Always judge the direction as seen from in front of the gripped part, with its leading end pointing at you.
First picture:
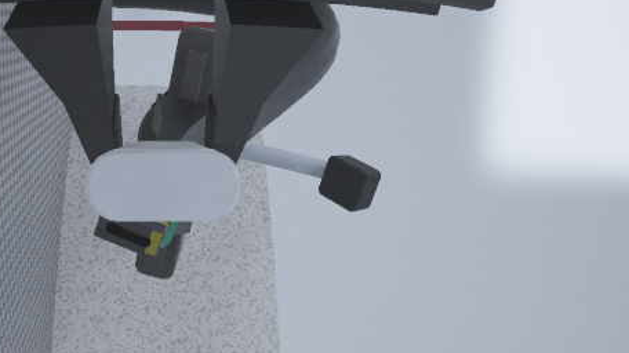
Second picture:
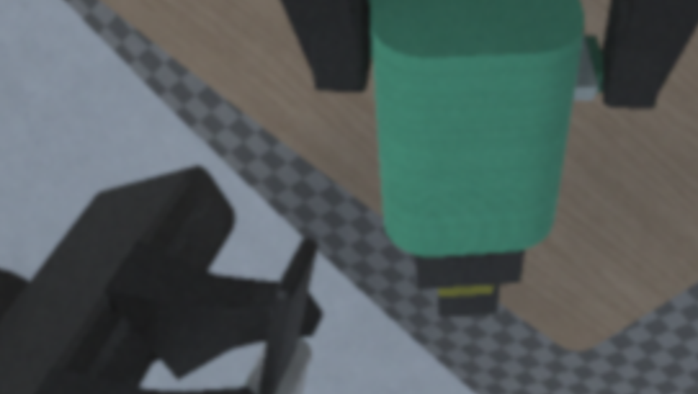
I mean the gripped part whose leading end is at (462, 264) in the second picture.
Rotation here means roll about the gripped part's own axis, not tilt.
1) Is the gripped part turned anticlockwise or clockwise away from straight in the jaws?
clockwise
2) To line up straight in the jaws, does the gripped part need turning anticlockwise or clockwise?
anticlockwise
